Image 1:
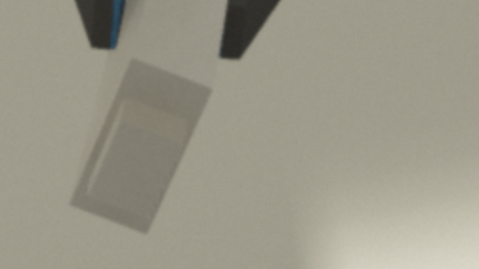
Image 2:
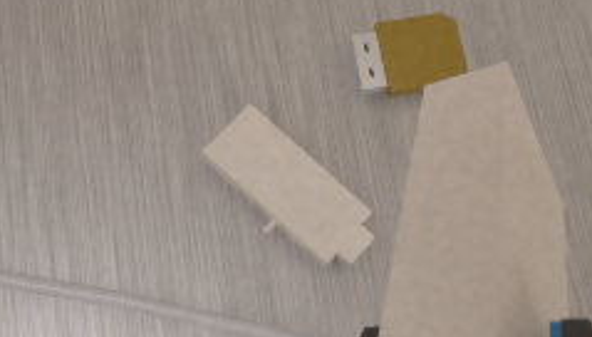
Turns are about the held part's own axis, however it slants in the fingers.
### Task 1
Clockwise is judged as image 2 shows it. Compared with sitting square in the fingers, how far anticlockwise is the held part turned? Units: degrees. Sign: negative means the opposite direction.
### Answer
17
